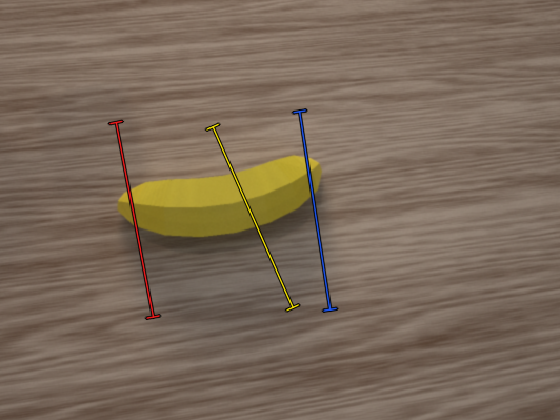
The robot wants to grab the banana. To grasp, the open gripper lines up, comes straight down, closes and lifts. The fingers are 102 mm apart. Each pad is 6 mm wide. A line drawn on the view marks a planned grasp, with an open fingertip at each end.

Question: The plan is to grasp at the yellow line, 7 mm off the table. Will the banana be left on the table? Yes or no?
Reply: No
